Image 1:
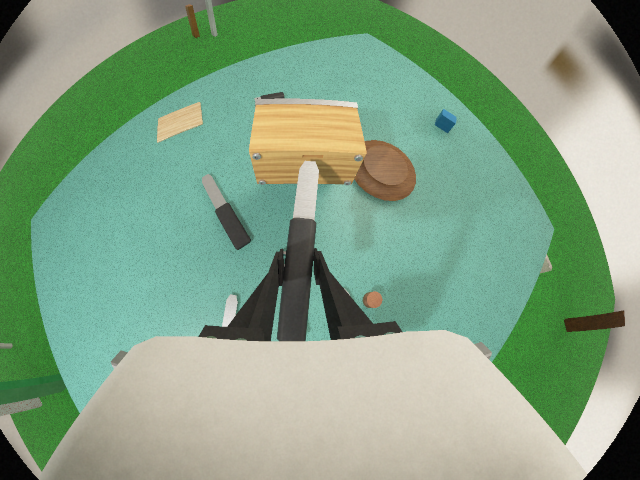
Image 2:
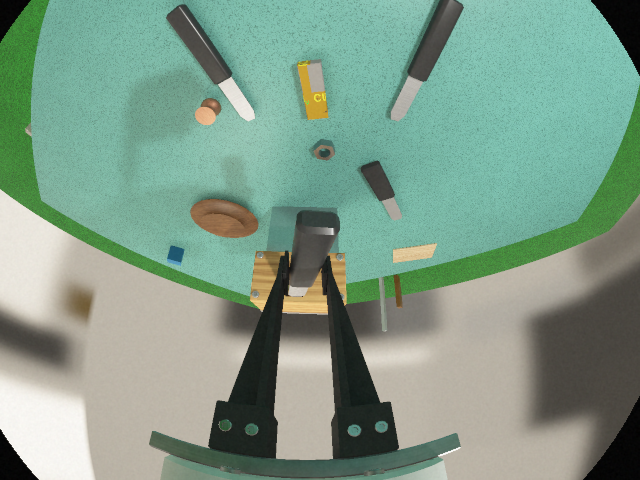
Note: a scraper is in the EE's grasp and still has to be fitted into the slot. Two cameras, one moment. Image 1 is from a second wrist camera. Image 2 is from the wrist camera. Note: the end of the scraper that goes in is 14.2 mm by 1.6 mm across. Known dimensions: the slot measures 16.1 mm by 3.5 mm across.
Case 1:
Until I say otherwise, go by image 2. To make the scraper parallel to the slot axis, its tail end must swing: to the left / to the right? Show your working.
Tip at (296, 296)
50 mm back along its center line: (301, 279)
If it were straight, that would be at (292, 279)
The difference has a component of 9.1 px to the right
At about 1.46 px/mm, that's 9.1 / 1.46 = 6.2 mm
Its tail end leans asin(6.2 / 50) = 7° that way, so its tip points to the left
Answer: Left
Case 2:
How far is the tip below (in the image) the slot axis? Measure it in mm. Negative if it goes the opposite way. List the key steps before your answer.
Tip at (296, 296), slot at (294, 294)
Gap along the axis ≈ 7.0 mm
Pushed straight in, it lands at (296, 297)
Its miss has a component of 2.9 px toward the bottom of the picture
Scale that way ≈ 1.05 px/mm
Offset = 2.9 / 1.05 = 2.8 mm
Answer: 2.8
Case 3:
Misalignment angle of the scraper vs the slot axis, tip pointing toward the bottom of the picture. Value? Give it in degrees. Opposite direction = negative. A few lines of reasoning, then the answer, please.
Tip at (296, 296)
50 mm back along its center line: (301, 279)
If it were straight, that would be at (292, 279)
The difference has a component of 0.0 px toward the bottom of the picture
At about 1.39 px/mm, that's 0.0 / 1.39 = 0.0 mm
Its tail end leans asin(0.0 / 50) = 0° that way
Answer: 0
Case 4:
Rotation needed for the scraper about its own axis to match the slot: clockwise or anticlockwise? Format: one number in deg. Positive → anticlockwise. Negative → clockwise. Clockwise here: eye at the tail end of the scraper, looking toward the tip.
-2
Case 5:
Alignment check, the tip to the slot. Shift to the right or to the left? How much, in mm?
2.3 mm left
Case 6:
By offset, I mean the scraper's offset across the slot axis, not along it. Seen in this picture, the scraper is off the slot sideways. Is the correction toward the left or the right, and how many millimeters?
Toward the left, 2.3 mm
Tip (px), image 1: (310, 161)
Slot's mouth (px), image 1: (312, 156)
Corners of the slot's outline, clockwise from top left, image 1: (302, 154), (323, 155), (322, 157), (302, 157)
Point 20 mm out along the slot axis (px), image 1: (313, 178)
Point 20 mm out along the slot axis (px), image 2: (292, 289)
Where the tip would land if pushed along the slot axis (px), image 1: (309, 154)
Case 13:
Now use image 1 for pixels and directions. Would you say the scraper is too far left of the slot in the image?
Yes
